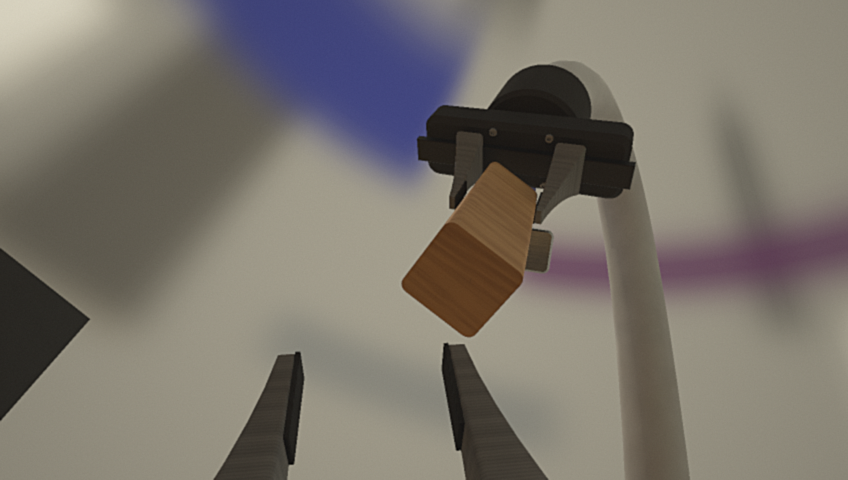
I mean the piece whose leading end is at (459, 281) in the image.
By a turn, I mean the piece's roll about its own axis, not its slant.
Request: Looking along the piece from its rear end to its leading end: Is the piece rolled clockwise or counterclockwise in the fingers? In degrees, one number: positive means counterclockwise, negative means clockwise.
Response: 31
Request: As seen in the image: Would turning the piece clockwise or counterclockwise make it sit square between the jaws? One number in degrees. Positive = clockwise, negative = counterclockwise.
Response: -31
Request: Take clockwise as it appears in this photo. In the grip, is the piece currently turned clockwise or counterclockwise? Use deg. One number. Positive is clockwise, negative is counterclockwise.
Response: 31
